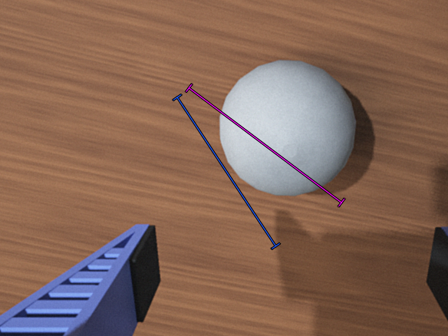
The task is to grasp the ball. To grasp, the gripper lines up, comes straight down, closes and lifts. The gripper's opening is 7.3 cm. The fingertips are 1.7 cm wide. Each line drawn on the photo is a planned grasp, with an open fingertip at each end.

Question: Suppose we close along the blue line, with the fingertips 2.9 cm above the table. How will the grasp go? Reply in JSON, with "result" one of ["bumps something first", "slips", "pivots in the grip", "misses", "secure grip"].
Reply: {"result": "slips"}
